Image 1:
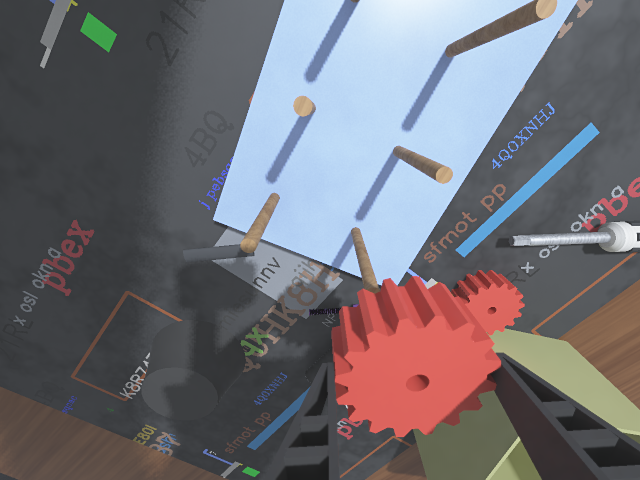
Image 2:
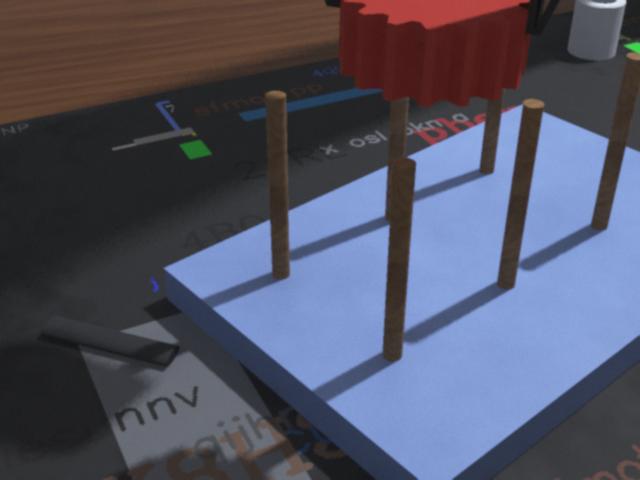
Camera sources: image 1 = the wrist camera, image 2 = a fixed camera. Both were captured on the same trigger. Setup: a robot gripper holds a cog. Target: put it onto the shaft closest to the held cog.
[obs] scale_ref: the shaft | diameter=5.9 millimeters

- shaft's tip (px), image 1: [373, 293]
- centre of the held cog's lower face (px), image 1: [399, 335]
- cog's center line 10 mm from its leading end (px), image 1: [409, 360]
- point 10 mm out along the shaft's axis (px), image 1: [377, 309]
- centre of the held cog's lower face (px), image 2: [430, 65]
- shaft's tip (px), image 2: [404, 163]
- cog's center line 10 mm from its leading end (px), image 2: [434, 25]
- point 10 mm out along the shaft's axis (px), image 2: [406, 127]
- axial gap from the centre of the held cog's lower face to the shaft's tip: 26.1 mm
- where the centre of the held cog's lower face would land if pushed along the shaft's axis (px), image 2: [422, 162]
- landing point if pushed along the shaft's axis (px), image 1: [383, 288]
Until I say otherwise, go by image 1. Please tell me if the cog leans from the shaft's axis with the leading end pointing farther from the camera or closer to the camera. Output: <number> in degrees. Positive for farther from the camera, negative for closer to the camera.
-0.7
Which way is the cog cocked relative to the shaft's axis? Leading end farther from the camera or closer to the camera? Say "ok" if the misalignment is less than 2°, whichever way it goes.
ok
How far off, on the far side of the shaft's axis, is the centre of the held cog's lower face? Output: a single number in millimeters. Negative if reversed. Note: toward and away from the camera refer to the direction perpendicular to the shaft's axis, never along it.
-0.9
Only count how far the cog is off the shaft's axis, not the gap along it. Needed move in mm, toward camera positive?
-0.9 mm
